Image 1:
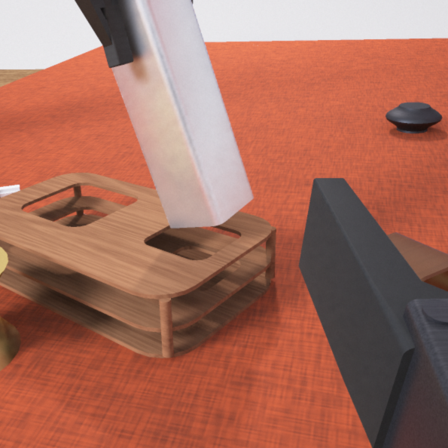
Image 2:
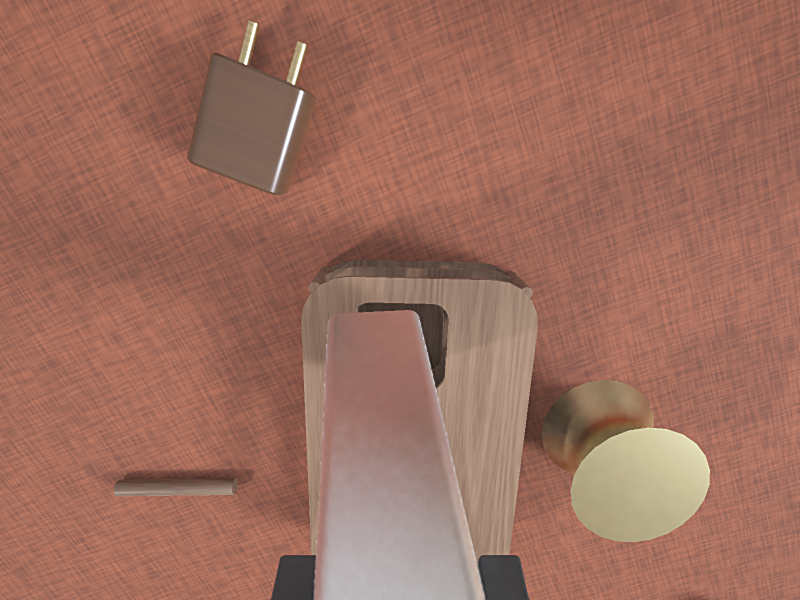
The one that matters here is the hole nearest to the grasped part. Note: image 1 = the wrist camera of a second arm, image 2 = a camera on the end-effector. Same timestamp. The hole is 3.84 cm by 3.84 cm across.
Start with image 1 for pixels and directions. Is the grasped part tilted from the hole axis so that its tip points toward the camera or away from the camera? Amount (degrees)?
toward, 5°

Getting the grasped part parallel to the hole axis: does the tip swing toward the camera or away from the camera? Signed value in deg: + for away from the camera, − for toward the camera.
5

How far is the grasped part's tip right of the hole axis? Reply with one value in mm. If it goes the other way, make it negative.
9.8

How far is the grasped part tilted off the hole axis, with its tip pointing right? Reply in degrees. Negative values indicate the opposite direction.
17

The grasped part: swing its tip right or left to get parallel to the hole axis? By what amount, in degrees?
left, 17°

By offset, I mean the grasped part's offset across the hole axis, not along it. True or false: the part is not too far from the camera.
False

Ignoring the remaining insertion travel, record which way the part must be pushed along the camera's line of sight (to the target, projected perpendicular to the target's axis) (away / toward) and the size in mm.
Toward, 5.0 mm

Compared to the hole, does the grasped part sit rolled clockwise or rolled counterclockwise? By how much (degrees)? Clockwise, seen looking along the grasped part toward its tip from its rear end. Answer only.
counterclockwise, 1°
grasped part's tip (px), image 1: (211, 212)
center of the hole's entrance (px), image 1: (192, 237)
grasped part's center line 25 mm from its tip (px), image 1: (195, 165)
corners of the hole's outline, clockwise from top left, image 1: (138, 242), (186, 216), (246, 233), (200, 263)
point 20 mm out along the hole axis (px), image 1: (191, 200)
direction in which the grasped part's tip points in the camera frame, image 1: [0.34, 0.89, 0.29]
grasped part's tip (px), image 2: (374, 347)
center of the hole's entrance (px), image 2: (400, 347)
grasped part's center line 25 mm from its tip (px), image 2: (378, 395)
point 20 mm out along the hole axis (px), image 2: (400, 369)
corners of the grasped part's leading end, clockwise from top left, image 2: (326, 313), (419, 309), (416, 377), (333, 382)
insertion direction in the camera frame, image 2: [0.00, -0.30, 0.95]
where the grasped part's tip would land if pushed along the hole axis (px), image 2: (376, 336)
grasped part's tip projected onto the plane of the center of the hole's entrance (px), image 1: (212, 232)

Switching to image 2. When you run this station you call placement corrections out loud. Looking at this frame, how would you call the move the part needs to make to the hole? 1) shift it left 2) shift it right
2

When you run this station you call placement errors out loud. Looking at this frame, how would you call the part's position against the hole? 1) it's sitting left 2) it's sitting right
1
